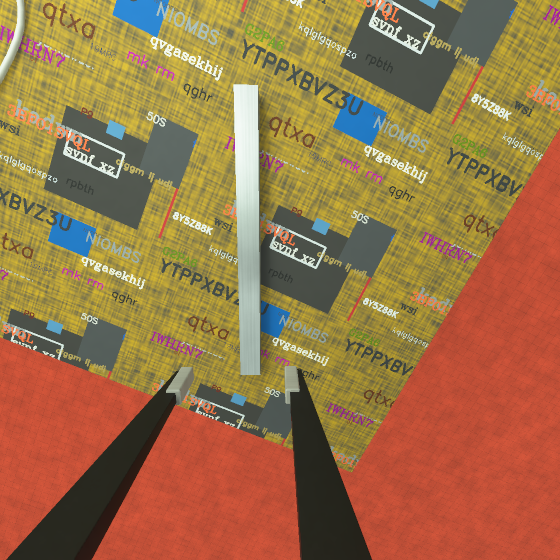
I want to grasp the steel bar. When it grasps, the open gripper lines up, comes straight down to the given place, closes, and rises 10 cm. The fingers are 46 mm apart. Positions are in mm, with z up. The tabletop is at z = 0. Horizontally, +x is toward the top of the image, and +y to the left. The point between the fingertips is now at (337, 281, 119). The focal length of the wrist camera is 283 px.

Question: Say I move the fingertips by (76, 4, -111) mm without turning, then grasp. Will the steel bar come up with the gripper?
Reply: Yes
